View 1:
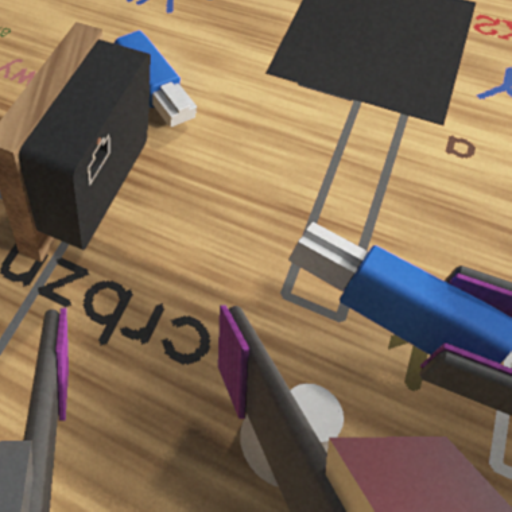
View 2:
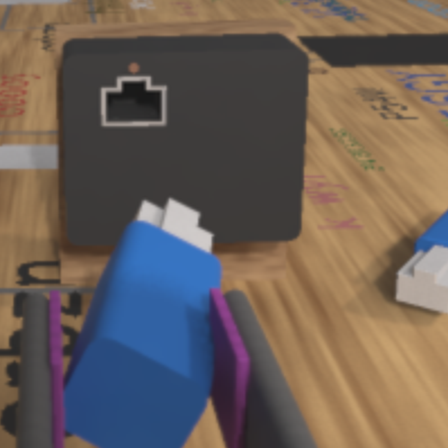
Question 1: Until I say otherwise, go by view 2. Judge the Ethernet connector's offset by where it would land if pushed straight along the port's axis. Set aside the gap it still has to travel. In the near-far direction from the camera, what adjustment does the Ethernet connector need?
Move it nearer the camera.

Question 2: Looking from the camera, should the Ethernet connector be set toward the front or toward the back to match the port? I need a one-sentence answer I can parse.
It should be set toward the front.

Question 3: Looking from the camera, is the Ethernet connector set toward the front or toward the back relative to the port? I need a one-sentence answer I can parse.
It is set toward the back.

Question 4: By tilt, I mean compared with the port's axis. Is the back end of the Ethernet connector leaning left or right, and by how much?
Left, 11°

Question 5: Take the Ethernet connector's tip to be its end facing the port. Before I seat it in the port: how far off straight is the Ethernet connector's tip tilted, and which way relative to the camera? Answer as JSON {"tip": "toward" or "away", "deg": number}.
{"tip": "away", "deg": 4}

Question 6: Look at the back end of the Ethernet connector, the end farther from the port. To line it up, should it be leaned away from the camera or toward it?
Away

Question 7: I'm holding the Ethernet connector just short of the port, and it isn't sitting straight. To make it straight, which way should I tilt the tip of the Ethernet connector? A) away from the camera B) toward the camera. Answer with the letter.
B

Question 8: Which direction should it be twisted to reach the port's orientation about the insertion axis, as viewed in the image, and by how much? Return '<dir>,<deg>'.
counterclockwise,25

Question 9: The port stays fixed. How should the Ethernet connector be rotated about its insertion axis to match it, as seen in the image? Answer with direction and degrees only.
counterclockwise 25 degrees

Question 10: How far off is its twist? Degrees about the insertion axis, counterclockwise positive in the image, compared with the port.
-25
